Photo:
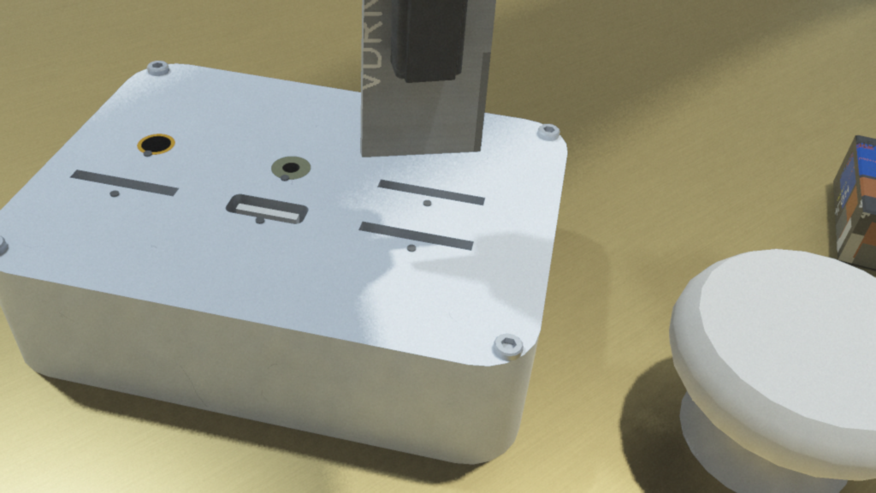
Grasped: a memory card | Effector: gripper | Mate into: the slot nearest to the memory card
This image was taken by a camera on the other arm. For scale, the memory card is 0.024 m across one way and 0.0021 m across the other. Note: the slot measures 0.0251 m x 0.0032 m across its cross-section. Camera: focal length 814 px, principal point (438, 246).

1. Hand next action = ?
Swing the memory card's tail end 9.1° nearer to the camera, pivoting on its lower end. Twist it 24.4° clockwise, as seen from its tail end. Shift the memory card 0.9 mm further from the camera. Then slide it straight in.
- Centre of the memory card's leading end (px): (421, 152)
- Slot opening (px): (416, 235)
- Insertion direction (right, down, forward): [-0.06, 0.74, 0.67]
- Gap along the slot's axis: 22.6 mm
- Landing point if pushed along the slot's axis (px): (416, 238)
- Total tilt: 9.1°
